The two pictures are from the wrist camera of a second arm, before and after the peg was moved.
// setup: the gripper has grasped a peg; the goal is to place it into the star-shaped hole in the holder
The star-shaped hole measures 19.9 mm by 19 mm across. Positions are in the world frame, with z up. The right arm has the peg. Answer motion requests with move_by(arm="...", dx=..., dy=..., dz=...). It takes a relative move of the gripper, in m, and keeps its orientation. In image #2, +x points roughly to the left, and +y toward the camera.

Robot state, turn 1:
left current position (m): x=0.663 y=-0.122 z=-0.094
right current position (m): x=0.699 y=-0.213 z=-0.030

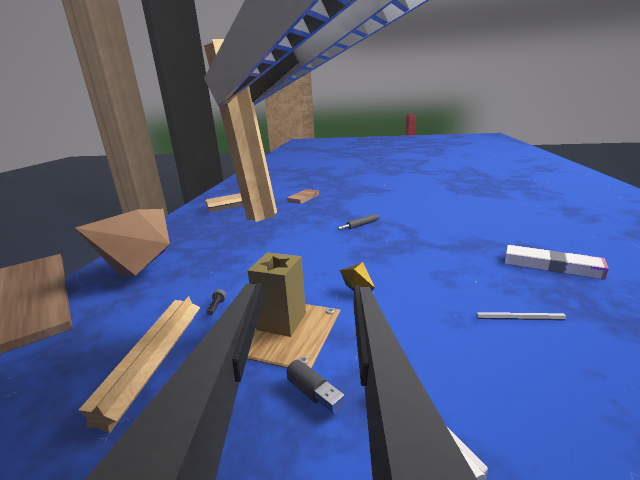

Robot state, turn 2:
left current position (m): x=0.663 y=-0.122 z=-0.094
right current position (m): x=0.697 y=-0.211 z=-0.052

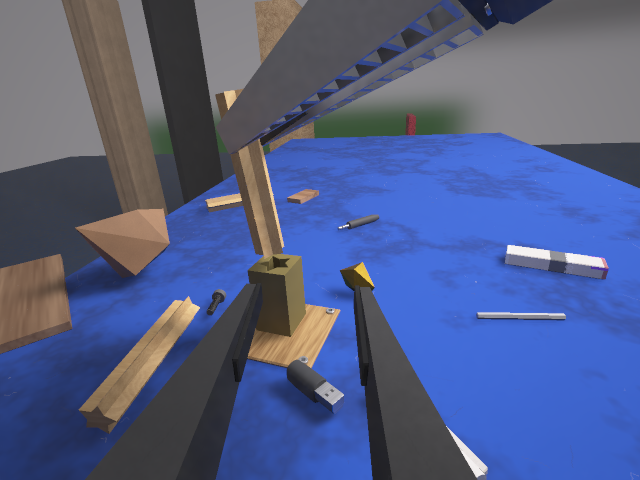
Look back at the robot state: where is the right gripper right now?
x=0.697 y=-0.211 z=-0.052
